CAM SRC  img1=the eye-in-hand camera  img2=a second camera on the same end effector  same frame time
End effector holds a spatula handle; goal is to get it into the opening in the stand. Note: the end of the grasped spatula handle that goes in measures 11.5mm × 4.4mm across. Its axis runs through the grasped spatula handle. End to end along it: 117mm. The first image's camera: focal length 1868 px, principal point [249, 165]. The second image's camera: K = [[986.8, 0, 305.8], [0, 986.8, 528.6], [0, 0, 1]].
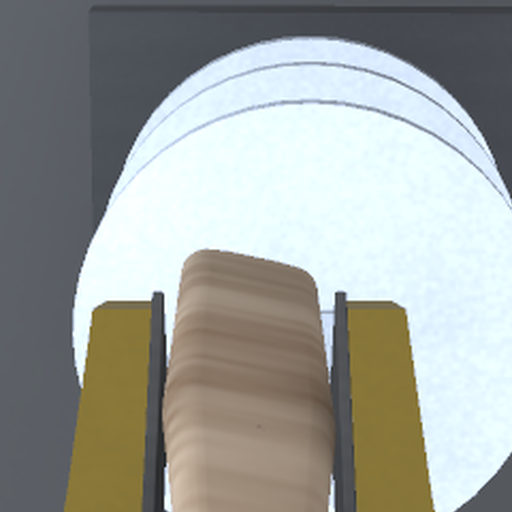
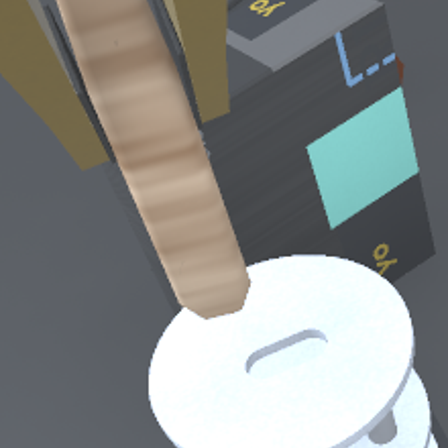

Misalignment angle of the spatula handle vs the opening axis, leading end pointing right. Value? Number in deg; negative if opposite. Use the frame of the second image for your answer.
-1.8
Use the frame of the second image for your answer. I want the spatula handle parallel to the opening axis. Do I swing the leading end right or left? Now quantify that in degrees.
1.8° right
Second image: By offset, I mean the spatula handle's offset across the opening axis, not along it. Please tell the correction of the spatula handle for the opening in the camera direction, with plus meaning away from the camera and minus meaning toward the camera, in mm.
-8 mm
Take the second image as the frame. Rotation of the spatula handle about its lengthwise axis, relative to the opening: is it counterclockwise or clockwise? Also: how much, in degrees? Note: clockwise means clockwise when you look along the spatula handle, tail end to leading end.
12.2° clockwise
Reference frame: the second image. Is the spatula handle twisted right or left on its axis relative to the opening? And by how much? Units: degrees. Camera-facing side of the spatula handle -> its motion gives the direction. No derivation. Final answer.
12.2° left
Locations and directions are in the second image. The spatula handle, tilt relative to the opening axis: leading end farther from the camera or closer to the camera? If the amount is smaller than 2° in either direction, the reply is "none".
none
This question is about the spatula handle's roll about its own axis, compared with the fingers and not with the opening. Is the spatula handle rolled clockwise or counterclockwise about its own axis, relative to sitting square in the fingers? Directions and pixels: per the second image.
Clockwise
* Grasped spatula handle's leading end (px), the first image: [249, 270]
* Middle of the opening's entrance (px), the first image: [324, 345]
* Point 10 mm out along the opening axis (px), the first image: [324, 383]
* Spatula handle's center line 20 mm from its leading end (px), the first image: [249, 339]
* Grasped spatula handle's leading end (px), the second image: [222, 310]
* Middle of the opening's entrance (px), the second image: [286, 353]
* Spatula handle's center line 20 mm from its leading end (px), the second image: [180, 204]
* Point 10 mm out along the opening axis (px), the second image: [268, 308]
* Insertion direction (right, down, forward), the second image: [0.24, 0.51, 0.82]
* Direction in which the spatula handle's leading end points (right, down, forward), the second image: [0.21, 0.55, 0.81]
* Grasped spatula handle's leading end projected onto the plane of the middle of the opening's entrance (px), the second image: [232, 334]
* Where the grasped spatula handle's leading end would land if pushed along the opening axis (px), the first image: [251, 252]
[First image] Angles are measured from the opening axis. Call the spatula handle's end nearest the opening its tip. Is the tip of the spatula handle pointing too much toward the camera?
No
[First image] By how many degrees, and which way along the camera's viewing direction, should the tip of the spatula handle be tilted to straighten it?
1.5° toward the camera
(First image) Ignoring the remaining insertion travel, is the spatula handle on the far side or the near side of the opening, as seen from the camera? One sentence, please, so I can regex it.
It is on the near side.
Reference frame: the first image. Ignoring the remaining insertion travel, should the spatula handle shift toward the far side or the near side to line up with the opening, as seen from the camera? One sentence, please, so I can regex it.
It should shift toward the far side.
